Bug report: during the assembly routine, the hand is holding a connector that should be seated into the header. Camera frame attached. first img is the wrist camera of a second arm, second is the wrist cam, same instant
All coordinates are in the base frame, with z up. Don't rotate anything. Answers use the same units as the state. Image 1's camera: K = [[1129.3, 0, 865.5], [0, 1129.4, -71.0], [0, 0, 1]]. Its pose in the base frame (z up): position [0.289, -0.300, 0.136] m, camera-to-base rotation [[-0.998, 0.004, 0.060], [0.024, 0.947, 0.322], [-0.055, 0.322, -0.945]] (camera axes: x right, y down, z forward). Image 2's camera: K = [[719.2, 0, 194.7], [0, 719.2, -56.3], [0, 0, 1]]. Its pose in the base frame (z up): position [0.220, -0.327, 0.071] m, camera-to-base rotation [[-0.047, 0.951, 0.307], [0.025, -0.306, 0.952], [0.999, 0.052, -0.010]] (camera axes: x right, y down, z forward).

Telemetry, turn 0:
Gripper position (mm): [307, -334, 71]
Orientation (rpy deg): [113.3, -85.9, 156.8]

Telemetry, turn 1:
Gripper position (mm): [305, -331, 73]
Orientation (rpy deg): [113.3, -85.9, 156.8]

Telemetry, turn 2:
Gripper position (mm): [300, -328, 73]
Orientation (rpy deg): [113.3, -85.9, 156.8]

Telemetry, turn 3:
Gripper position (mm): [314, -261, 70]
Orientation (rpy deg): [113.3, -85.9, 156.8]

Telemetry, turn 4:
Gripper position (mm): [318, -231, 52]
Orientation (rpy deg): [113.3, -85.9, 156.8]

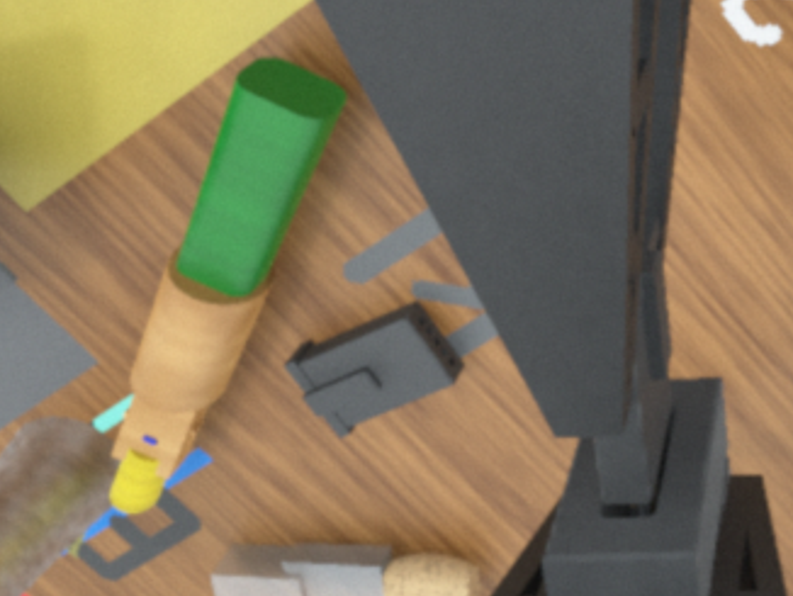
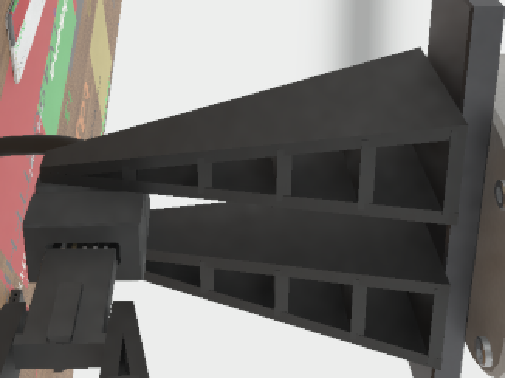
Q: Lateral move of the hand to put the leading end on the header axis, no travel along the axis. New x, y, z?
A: [318, -231, 52]
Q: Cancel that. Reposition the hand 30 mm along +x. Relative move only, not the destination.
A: [30, 0, 0]
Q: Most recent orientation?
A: [113.3, -85.9, 156.8]
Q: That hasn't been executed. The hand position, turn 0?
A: [307, -334, 71]
